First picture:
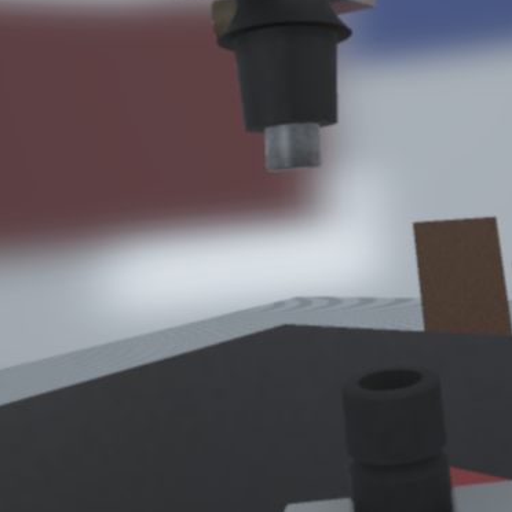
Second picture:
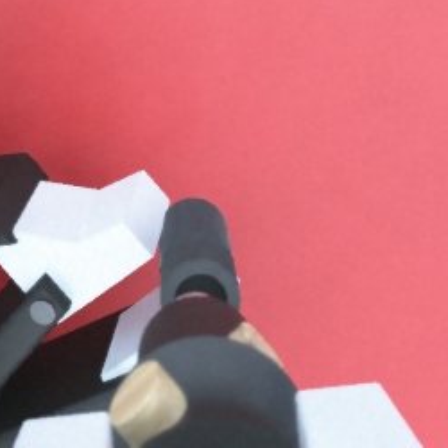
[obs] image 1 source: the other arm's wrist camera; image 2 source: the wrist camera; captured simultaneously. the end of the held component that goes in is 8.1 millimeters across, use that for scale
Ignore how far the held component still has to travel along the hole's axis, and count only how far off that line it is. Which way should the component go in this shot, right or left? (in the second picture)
It should go right.

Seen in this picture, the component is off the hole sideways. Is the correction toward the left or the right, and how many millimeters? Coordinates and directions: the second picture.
Toward the right, 1.1 mm

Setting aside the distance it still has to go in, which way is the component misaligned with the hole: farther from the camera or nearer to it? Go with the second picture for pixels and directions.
Nearer

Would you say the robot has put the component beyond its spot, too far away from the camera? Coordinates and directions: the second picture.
No
